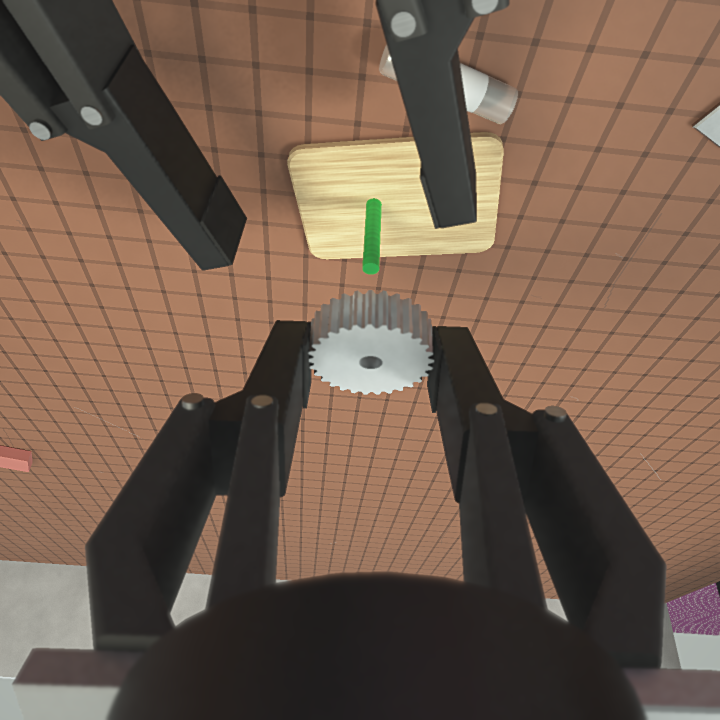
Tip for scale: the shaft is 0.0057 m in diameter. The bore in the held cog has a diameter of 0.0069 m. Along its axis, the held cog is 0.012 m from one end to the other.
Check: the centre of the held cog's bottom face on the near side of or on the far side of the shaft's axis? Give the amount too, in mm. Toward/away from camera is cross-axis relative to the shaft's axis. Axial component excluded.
Near side, 3.1 mm
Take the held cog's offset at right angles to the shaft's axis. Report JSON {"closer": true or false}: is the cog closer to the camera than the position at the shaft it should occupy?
{"closer": true}
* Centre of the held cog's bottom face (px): (371, 329)
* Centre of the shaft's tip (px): (370, 268)
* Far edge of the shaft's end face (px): (370, 274)
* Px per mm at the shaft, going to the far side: 2.1
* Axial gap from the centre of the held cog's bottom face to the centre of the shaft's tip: 27.4 mm
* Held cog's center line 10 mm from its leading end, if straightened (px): (370, 356)
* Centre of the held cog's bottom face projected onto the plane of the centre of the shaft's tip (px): (374, 262)
